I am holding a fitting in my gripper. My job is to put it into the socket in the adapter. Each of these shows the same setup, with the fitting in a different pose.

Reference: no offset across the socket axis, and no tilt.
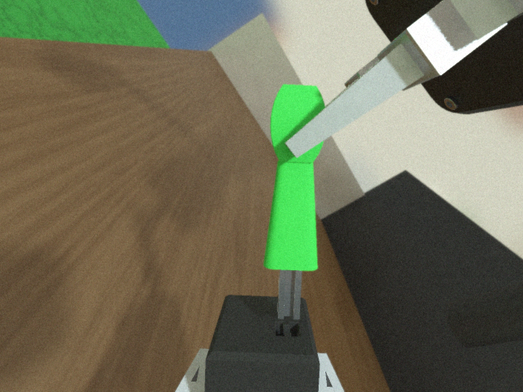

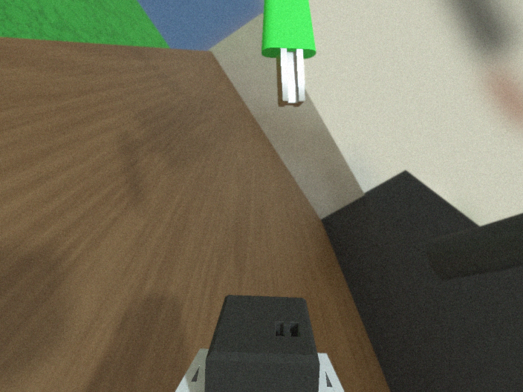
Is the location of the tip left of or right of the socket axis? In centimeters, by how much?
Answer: left, 0.20 cm

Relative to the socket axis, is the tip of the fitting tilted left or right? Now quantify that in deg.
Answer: right, 5°

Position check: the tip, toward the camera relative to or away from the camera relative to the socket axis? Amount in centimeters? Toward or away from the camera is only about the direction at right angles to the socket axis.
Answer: toward, 0.03 cm
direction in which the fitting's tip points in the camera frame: [0.04, 1.00, -0.06]
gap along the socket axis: 6.58 cm

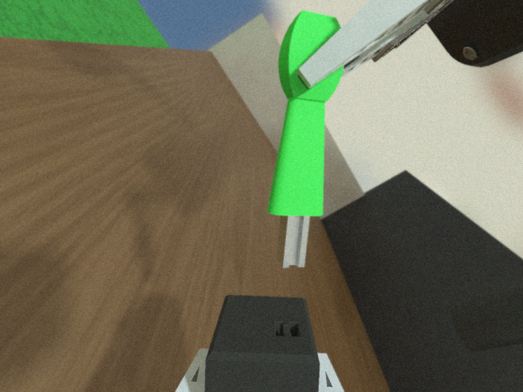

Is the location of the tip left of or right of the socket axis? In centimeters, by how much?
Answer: left, 0.02 cm

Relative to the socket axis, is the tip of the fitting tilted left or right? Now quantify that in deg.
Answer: left, 3°

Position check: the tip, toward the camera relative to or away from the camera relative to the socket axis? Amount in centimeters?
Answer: toward, 0.33 cm
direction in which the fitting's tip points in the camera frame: [-0.09, 0.99, 0.11]
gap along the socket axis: 2.13 cm

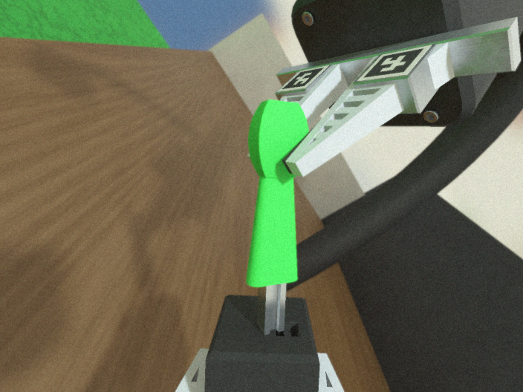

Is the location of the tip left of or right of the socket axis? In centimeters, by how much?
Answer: left, 0.51 cm

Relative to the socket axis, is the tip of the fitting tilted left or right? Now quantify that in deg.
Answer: 0°
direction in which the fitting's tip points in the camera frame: [-0.04, 1.00, 0.07]
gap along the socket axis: 0.02 cm

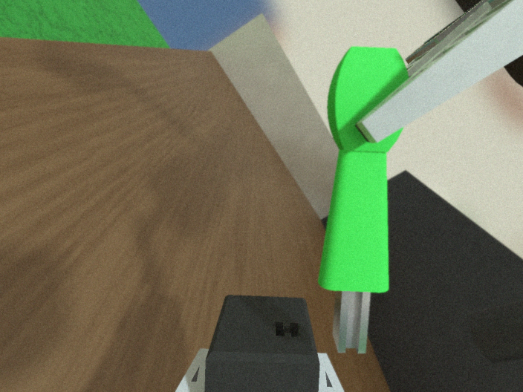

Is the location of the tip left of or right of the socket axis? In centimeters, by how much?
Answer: right, 1.59 cm

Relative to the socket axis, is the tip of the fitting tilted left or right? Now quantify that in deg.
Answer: 0°

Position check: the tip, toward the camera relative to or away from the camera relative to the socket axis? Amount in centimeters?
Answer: toward, 1.66 cm
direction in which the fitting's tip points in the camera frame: [-0.04, 0.99, 0.10]
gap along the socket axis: 0.86 cm

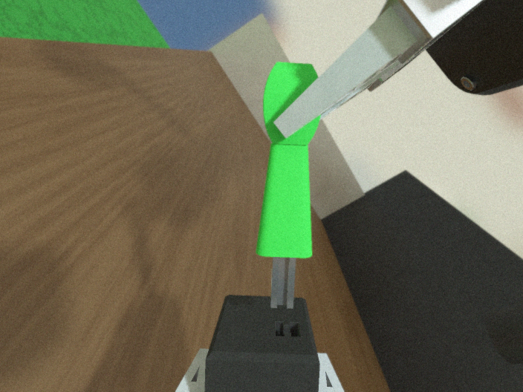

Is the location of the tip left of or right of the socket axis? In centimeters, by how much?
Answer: left, 0.21 cm

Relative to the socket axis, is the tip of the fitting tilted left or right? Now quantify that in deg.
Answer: 0°

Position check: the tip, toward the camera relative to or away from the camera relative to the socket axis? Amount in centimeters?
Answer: toward, 0.31 cm
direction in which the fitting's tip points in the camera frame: [-0.05, 1.00, 0.08]
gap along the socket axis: 0.95 cm

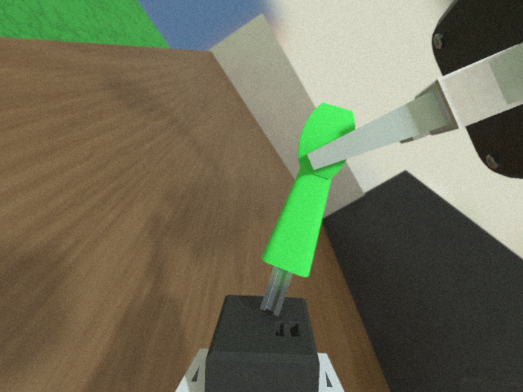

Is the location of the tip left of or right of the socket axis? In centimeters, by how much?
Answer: left, 0.53 cm

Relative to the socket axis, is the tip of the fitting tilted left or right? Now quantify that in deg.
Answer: left, 15°

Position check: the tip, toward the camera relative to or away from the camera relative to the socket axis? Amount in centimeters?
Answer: away, 0.66 cm
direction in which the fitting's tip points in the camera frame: [-0.30, 0.95, 0.07]
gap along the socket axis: 0.24 cm

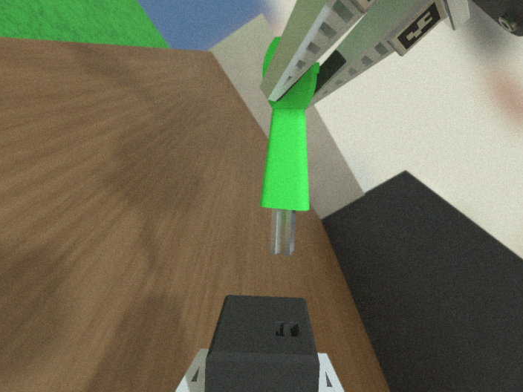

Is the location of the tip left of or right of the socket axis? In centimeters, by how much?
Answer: left, 0.27 cm

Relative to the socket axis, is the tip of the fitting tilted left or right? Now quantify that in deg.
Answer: 0°

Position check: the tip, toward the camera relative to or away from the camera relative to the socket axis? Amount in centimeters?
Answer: away, 0.78 cm
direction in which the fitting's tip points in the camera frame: [-0.04, 1.00, 0.07]
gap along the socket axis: 2.03 cm
